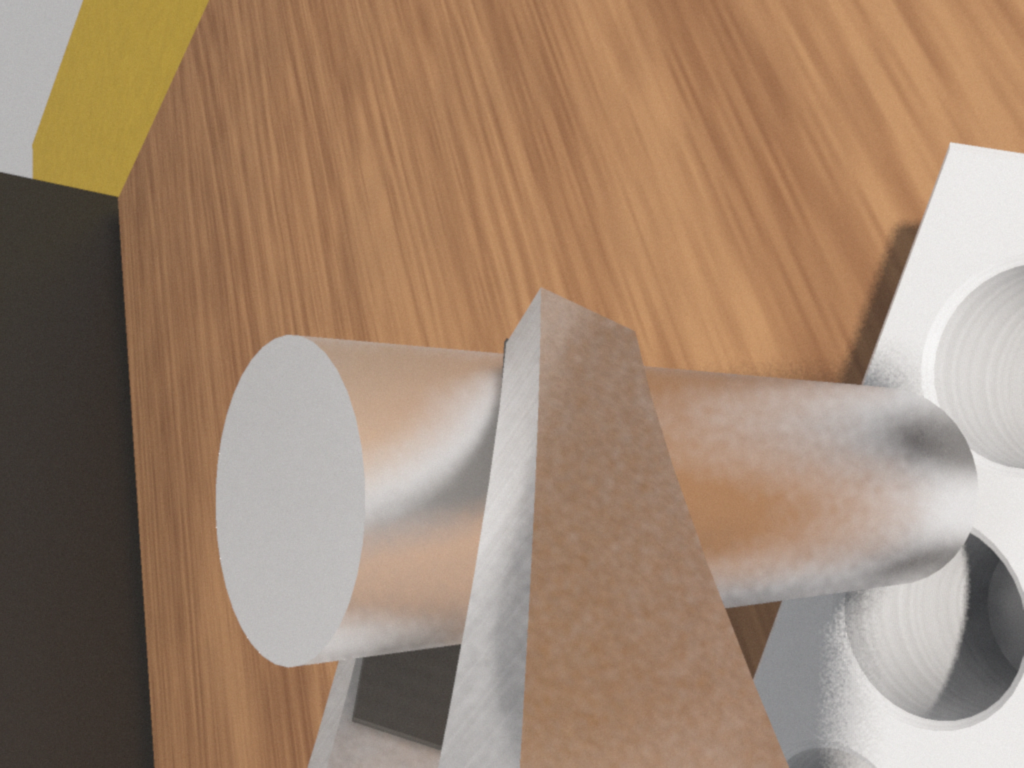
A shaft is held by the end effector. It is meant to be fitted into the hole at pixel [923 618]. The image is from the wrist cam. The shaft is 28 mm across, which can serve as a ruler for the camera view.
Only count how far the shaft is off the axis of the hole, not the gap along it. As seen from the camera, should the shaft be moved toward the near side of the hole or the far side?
near
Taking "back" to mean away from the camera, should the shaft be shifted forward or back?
forward
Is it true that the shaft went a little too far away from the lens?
Yes
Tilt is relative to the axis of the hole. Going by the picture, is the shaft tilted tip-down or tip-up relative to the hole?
tip-up
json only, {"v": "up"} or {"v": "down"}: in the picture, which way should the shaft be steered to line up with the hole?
{"v": "down"}
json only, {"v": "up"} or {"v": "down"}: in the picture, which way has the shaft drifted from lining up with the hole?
{"v": "up"}
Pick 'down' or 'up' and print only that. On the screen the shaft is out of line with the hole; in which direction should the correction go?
down
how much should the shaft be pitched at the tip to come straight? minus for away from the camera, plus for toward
+2°
